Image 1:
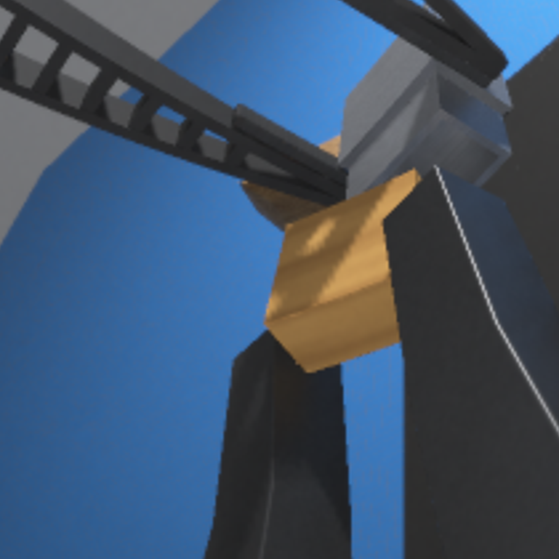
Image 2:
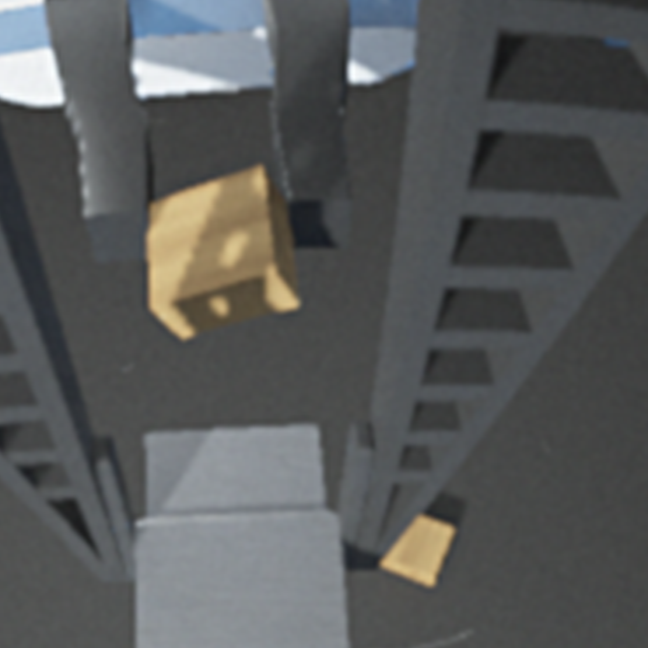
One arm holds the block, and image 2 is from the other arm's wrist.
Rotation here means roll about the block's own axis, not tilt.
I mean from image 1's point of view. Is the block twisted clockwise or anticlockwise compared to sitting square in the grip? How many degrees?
Clockwise, 23 degrees
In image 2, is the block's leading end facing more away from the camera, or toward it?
Toward
